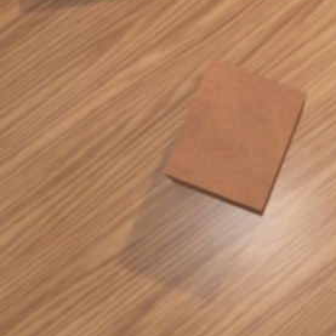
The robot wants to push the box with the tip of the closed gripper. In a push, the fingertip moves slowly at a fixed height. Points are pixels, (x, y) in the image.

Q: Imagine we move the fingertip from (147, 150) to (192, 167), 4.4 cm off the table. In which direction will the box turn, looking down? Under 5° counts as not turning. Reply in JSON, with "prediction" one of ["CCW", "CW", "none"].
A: {"prediction": "CCW"}
